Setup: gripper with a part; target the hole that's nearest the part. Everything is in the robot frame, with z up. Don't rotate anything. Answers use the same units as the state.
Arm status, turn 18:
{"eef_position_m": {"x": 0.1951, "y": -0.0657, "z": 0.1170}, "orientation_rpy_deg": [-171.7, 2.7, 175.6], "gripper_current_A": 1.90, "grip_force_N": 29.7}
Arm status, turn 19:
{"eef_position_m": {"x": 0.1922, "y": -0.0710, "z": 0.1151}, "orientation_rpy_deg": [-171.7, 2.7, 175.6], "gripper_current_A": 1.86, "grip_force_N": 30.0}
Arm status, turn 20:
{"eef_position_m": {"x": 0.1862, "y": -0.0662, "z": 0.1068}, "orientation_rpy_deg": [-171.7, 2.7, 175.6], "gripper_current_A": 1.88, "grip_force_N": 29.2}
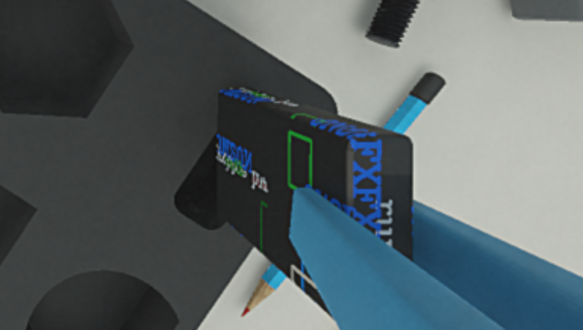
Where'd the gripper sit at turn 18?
{"x": 0.1951, "y": -0.0657, "z": 0.1170}
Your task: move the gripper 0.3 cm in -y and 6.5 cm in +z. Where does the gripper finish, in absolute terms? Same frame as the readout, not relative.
{"x": 0.1862, "y": -0.0692, "z": 0.1718}
